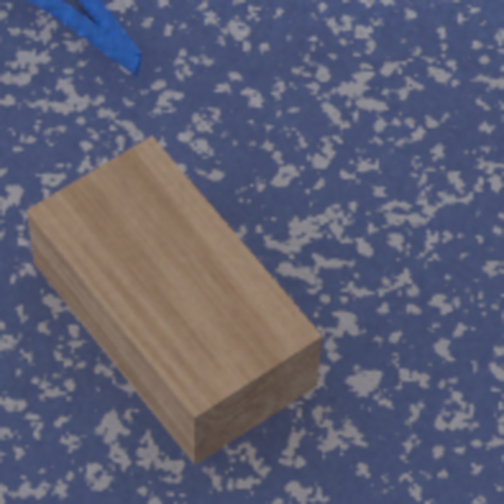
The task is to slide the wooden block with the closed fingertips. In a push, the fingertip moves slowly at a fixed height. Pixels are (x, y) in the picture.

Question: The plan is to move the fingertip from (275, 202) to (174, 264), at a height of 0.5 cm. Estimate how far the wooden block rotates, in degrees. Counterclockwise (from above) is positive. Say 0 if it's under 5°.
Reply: 20
